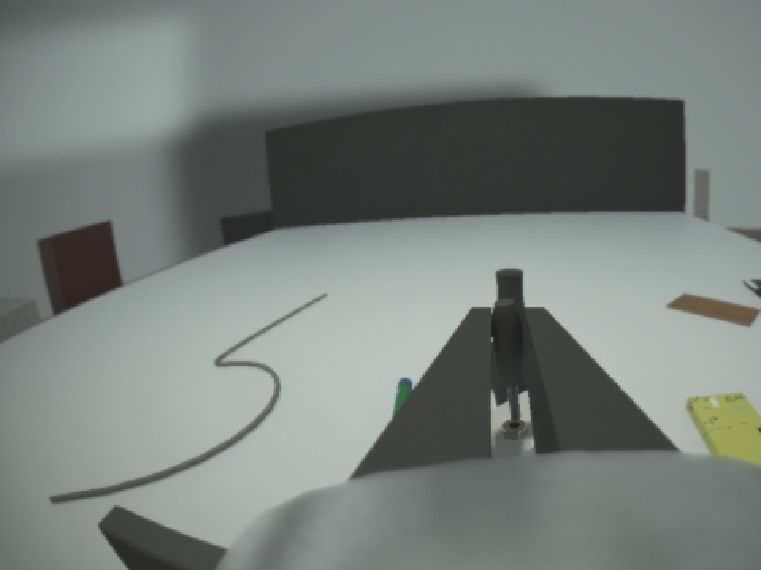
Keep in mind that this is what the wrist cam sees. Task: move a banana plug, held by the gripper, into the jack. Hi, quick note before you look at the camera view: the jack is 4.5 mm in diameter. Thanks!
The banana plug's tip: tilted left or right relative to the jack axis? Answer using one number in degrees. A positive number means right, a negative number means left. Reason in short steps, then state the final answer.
Tip at x=515, y=418
30 mm back along its center line: x=509, y=351
If it were straight, that would be at x=513, y=349
The difference has a component of 4.4 px left
At about 2.83 px/mm, that's 4.4 / 2.83 = 1.6 mm
Its tail end leans asin(1.6 / 30) = 3° that way, so its tip points right
So: 3
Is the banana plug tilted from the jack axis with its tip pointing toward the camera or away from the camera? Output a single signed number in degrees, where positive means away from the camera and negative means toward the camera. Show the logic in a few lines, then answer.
Tip at x=515, y=418
30 mm back along its center line: x=509, y=351
If it were straight, that would be at x=513, y=349
The difference has a component of 0.9 px toward the camera
At about 1.24 px/mm, that's 0.9 / 1.24 = 0.7 mm
Its tail end leans asin(0.7 / 30) = 1° that way, so its tip points away from the camera
So: 1
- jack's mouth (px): x=514, y=425
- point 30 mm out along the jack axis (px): x=511, y=358
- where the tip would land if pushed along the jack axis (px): x=515, y=425
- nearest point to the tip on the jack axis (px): x=514, y=418
